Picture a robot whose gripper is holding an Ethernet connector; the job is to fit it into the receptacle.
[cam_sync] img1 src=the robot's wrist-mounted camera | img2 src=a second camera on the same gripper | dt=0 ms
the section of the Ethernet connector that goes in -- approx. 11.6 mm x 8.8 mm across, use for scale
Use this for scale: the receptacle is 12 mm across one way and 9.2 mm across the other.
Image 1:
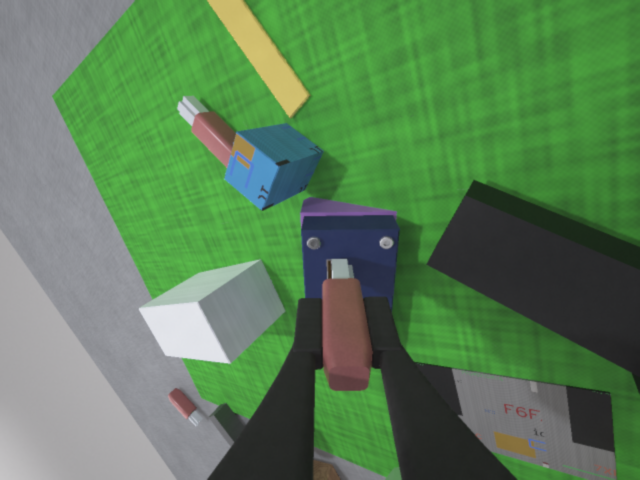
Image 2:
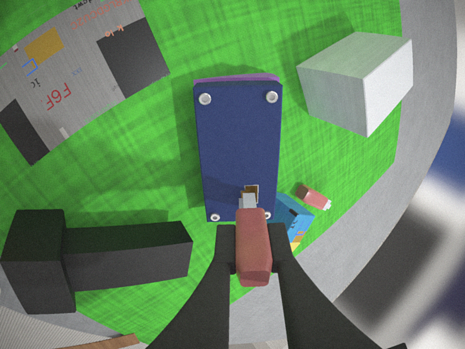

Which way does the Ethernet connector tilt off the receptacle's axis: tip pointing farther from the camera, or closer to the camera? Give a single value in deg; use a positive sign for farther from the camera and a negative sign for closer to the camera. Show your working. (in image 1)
Tip at (339,269)
50 mm back along its center line: (347,367)
If it were straight, that would be at (343,362)
The difference has a component of 5.6 px farther from the camera
At about 2.44 px/mm, that's 5.6 / 2.44 = 2.3 mm
Its tail end leans asin(2.3 / 50) = 3° that way, so its tip points closer to the camera
=> -3
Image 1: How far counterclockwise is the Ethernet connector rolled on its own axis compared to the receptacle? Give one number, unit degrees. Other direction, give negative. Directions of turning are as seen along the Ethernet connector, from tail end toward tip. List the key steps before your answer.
Across its tip, its midline runs from (329,269) to (349,269)
Matched to the receptacle, that would run from (329,269) to (349,269)
So it's rolled about 0°
=> 0
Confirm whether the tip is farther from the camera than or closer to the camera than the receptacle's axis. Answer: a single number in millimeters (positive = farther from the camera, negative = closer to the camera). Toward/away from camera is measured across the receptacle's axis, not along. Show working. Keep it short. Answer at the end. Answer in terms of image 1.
Image 1: tip at (339,269), receptacle at (335,271)
Image 2: tip at (248,201), receptacle at (251,194)
Let g be the gap along the axis, d the offset away from image 1's camera, and s the offset to the right in image 1
s ≈ 1.7 mm
In image 1 it looks -0.8 mm out along the axis: 0.54 g + 0.84 d - 0.01 s = -0.8
In image 2 it looks 3.7 mm out along the axis: 0.59 g - 0.81 d - 0.08 s = 3.7
Solving: g = 2.8 mm, d = -2.7 mm
=> -2.7
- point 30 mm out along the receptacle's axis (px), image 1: (336,316)
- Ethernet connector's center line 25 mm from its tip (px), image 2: (251,231)
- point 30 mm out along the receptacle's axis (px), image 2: (256,231)
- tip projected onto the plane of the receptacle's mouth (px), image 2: (248,198)
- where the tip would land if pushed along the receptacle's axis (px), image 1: (339,266)
